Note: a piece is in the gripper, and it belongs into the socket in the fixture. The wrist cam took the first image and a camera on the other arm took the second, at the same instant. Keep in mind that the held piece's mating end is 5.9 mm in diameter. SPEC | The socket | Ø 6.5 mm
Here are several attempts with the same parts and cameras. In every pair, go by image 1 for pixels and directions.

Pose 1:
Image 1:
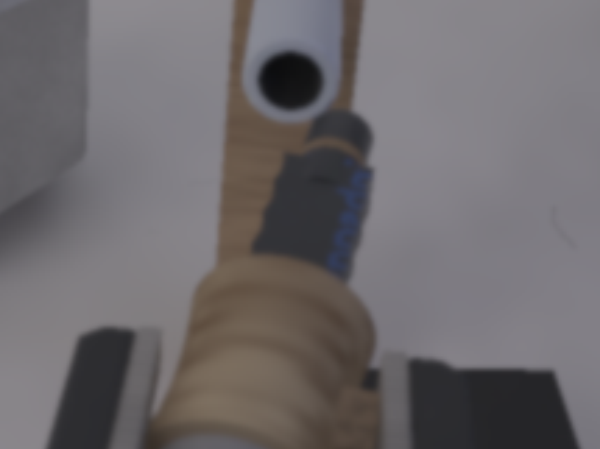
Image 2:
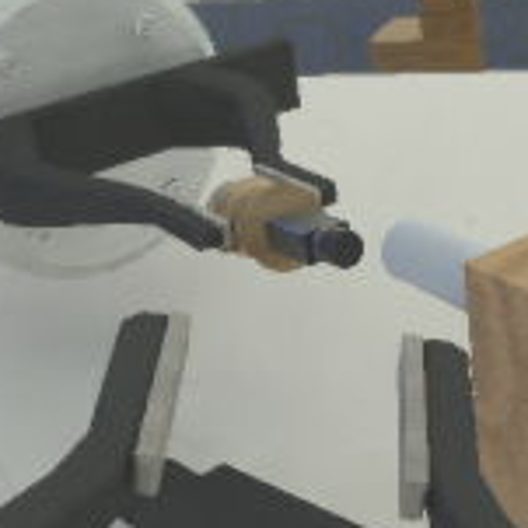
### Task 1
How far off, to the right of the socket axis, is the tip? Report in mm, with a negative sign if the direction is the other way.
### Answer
+5.0
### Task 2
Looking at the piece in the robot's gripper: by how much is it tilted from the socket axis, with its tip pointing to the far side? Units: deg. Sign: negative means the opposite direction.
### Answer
-11
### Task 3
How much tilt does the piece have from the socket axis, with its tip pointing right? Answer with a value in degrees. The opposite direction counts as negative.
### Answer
+9
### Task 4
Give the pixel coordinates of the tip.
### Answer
[341, 133]

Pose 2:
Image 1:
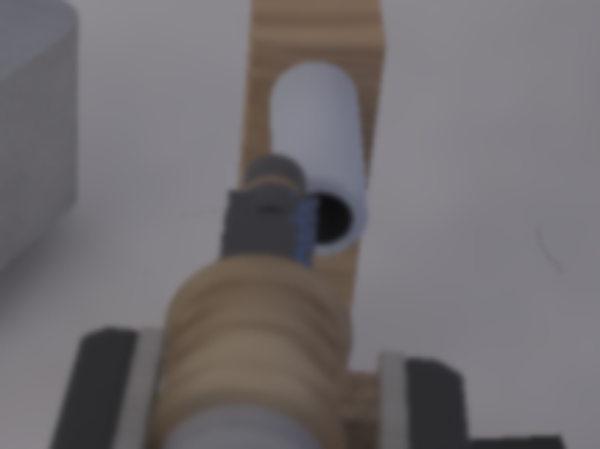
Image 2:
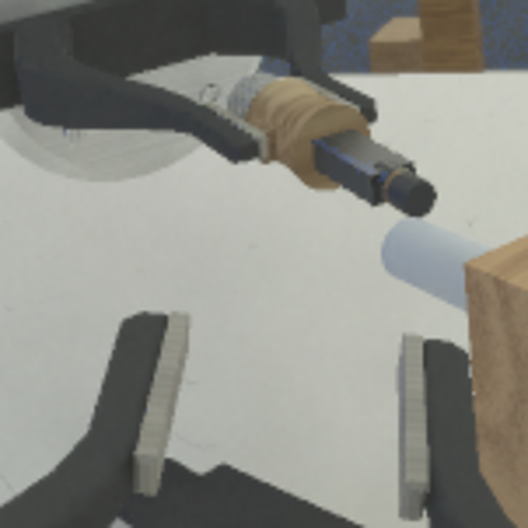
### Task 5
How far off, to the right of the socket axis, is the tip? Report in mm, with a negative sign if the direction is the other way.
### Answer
-4.2
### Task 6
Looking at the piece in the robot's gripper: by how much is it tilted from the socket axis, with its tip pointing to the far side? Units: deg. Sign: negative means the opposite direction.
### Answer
+5
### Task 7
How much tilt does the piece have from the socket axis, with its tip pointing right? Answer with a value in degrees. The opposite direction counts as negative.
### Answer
+3
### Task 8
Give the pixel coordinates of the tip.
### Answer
[274, 180]
